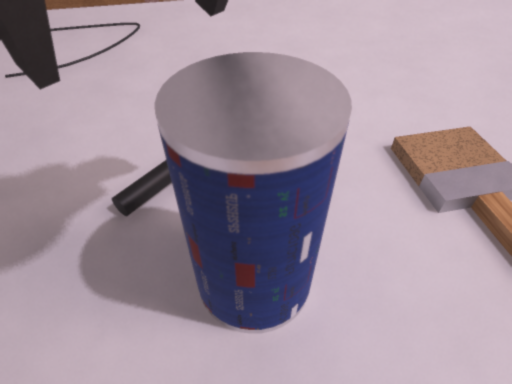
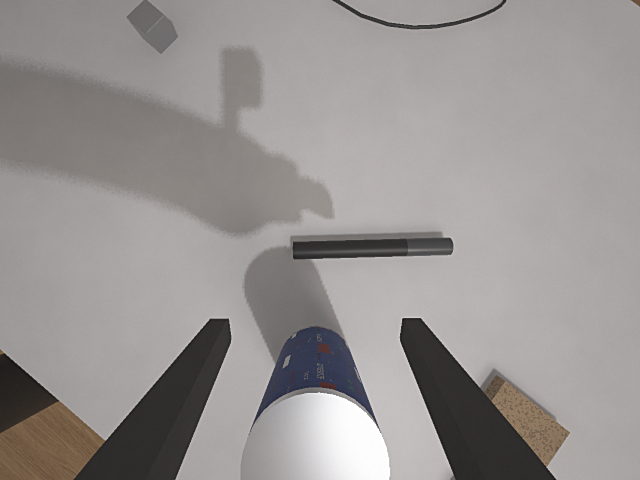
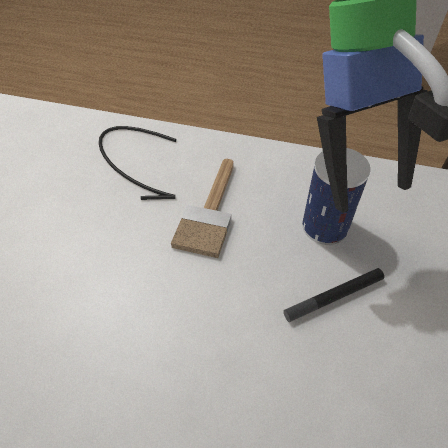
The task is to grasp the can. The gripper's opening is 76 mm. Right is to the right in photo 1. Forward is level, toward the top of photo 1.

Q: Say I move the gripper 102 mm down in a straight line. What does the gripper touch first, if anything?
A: The can
